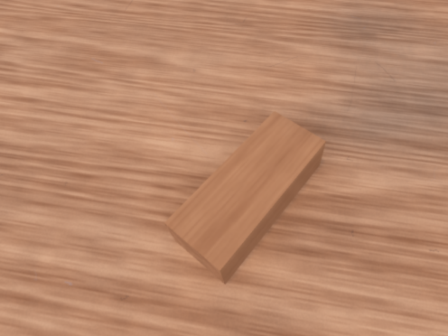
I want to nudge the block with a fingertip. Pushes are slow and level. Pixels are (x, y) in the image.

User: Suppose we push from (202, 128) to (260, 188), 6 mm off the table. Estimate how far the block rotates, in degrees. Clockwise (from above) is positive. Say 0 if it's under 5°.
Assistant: 28
